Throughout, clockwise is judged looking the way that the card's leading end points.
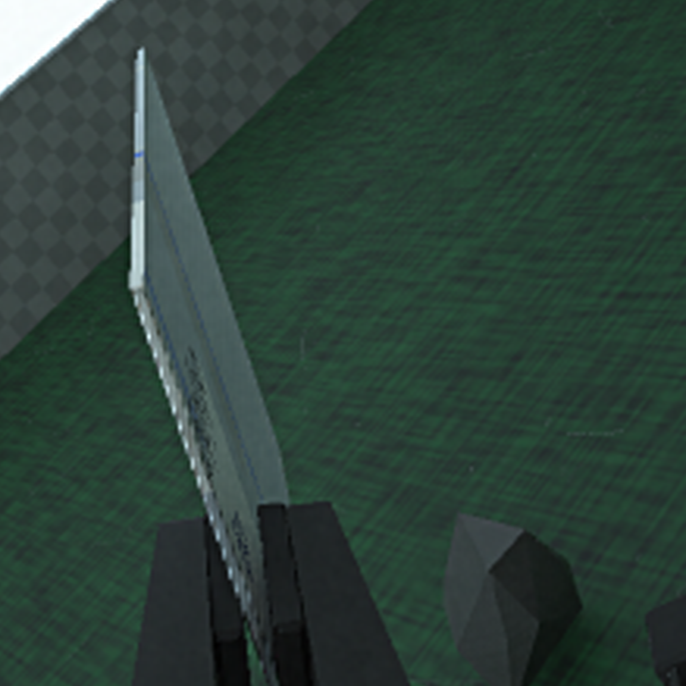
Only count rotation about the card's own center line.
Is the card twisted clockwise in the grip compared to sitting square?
no
